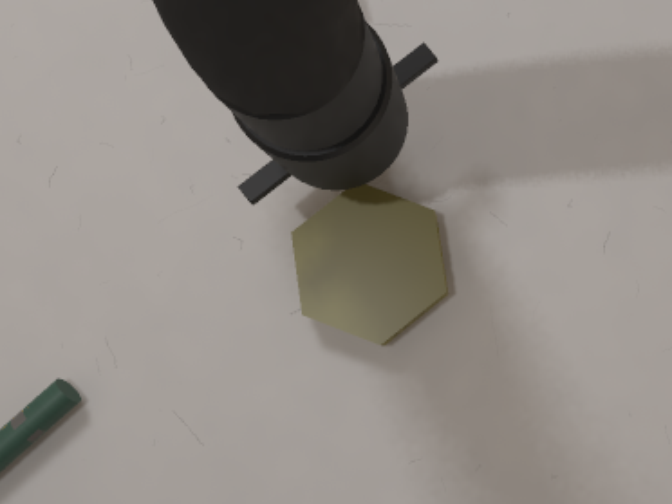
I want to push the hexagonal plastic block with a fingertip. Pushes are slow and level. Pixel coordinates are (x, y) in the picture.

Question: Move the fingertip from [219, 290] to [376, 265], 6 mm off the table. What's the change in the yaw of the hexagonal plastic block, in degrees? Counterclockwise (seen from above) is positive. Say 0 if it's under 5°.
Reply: 0
